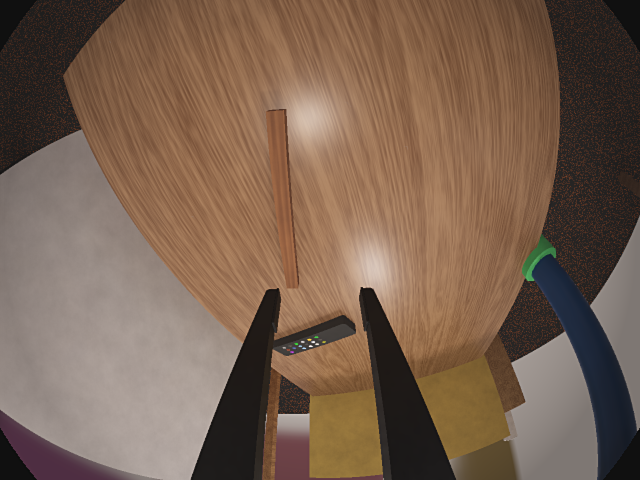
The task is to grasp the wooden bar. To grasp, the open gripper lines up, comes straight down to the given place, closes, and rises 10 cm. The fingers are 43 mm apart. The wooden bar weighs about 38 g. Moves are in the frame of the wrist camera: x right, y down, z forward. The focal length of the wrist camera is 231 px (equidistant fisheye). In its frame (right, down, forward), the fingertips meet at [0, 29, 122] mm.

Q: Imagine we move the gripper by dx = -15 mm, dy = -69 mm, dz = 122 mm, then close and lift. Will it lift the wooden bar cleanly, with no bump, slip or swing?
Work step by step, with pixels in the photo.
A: Open fingertips: [285, 202] and [325, 202]
Their height above the table: 10 mm
Way in: a finger hits the wooden bar at [284, 209].
Answer: No

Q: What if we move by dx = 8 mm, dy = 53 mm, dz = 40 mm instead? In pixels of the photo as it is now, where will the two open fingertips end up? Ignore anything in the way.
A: [302, 348] and [358, 346]

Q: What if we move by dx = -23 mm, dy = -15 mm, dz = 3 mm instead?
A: [240, 264] and [316, 264]

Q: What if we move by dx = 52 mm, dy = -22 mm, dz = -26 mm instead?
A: [391, 256] and [471, 252]

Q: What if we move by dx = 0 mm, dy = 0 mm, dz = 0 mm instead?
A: [280, 293] and [359, 292]

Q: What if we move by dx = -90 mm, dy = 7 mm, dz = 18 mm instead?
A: [166, 288] and [216, 292]

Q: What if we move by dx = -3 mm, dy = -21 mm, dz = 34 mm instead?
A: [283, 251] and [346, 250]

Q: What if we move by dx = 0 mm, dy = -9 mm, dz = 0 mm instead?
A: [279, 276] and [359, 275]

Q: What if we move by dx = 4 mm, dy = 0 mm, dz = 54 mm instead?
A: [297, 277] and [353, 276]
